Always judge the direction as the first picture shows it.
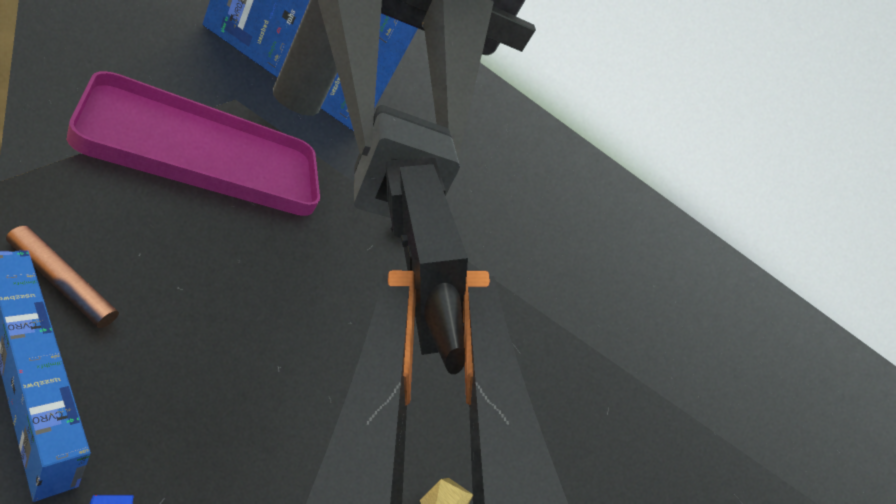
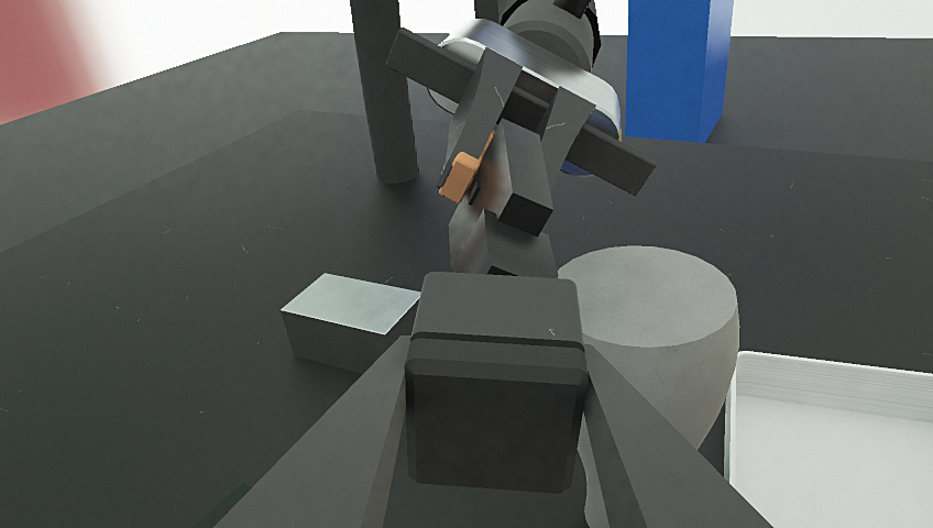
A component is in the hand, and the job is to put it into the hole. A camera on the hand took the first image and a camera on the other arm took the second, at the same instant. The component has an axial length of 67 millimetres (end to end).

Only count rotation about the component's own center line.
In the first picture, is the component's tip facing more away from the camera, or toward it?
away
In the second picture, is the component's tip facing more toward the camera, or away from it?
toward
